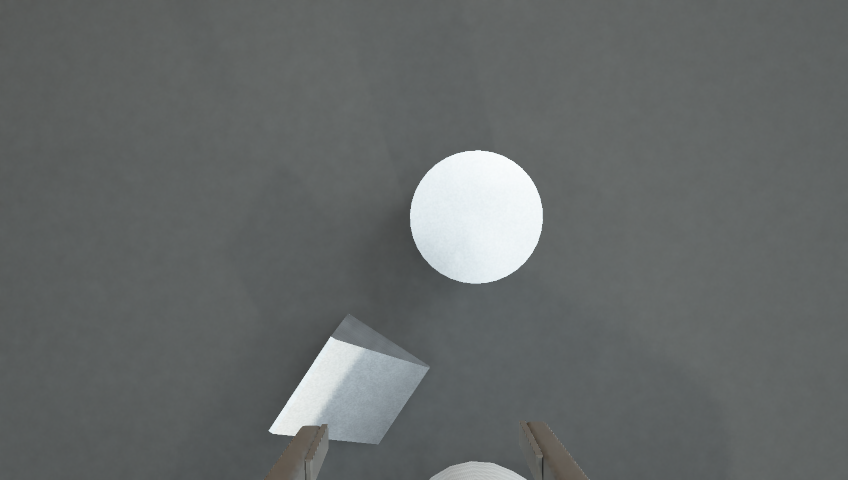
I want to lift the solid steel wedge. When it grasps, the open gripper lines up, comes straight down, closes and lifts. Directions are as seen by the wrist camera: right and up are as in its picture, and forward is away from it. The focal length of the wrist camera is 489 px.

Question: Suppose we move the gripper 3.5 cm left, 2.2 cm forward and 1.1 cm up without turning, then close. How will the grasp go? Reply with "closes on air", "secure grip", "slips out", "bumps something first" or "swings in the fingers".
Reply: closes on air

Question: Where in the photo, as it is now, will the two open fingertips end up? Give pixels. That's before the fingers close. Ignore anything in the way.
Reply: [244, 381] and [411, 378]

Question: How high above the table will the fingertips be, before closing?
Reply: 5.2 cm
